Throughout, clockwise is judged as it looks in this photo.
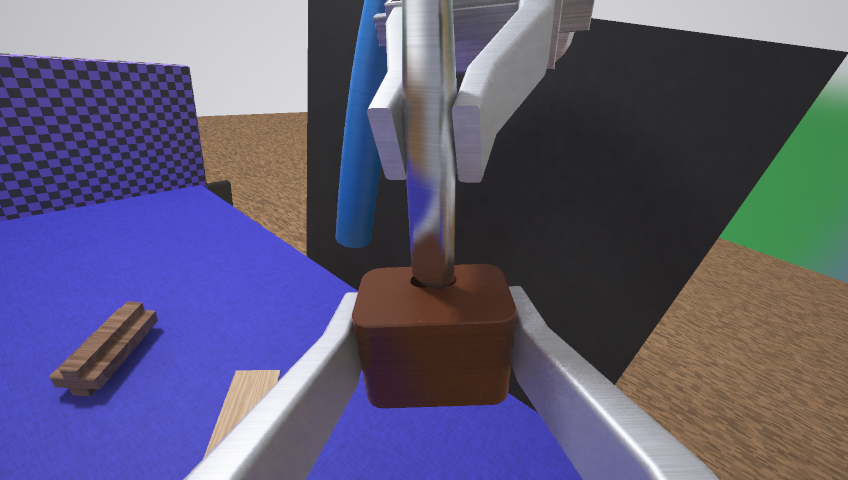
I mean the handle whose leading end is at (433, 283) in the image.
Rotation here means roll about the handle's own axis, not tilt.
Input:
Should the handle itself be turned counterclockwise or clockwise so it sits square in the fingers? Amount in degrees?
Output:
Counterclockwise, 13°
